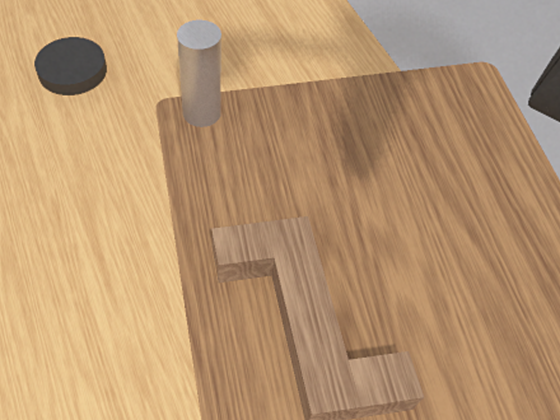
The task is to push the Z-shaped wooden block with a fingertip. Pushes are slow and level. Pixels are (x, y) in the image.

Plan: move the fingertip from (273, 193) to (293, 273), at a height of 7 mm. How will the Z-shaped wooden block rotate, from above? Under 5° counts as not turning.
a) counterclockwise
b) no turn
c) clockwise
b
